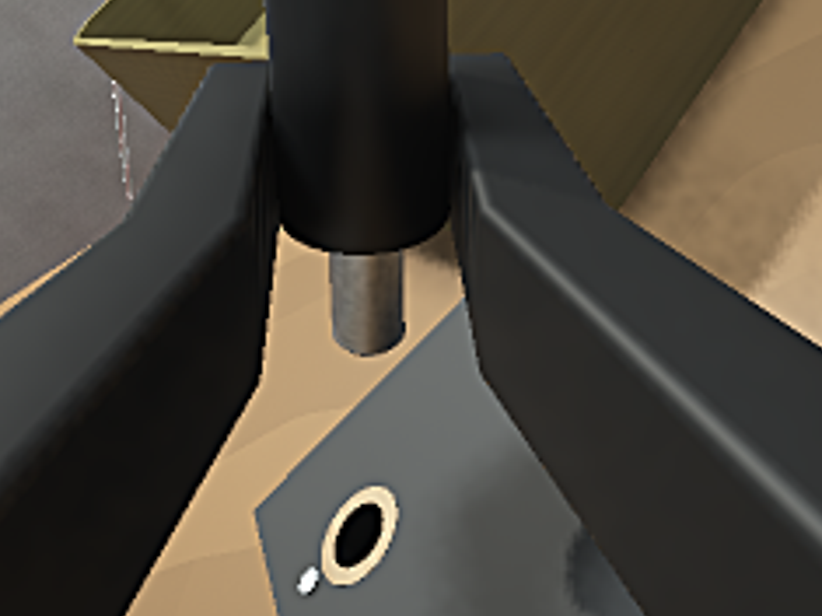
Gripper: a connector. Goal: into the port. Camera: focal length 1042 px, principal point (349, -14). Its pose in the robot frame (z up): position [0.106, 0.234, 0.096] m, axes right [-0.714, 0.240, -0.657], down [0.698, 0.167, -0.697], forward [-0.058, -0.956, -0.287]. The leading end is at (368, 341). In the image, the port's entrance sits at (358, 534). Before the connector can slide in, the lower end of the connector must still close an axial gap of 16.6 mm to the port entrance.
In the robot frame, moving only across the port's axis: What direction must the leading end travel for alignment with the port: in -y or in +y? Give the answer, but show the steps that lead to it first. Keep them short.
Move down in the image ≈ 11.6 mm, along [0.97, 0.26, 0.00]
Move away from the camera ≈ 10.2 mm, along [0.26, -0.97, 0.00]
y: 11.6 × 0.26 + 10.2 × -0.97 = -6.9 mm
Final answer: -y
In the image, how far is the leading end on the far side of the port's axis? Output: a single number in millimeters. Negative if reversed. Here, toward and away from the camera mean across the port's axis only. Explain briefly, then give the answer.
Leading end at (368, 341), port at (358, 534)
Gap along the axis ≈ 16.6 mm
Pushed straight in, it lands at (503, 465)
Its miss has a component of 79.9 px toward the camera
Scale that way ≈ 7.84 px/mm
Offset = 79.9 / 7.84 = 10.2 mm
Final answer: -10.2
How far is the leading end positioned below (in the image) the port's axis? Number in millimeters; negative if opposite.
-11.6
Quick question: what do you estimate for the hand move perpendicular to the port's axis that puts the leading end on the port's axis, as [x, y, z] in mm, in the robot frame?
[13.9, -6.8, 0.0]
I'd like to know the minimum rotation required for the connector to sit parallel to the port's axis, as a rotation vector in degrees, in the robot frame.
[6, 39, 0]
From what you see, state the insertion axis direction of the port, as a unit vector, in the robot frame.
[0.00, 0.00, -1.00]
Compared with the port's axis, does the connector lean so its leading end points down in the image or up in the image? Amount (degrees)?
down, 35 deg
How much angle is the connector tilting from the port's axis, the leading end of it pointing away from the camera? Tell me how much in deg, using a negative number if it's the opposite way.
19
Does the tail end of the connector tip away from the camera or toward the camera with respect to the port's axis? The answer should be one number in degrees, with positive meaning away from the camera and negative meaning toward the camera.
-19
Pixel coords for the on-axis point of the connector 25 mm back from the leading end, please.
(357, 26)
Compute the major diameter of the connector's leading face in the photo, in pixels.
51 px
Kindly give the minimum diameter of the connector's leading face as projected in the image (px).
31 px
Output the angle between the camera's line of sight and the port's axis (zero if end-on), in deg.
54 deg
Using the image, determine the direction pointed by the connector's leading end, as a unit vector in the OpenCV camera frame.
[0.04, 0.96, 0.28]
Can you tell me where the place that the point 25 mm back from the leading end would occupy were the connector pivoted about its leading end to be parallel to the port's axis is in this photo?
(131, 122)
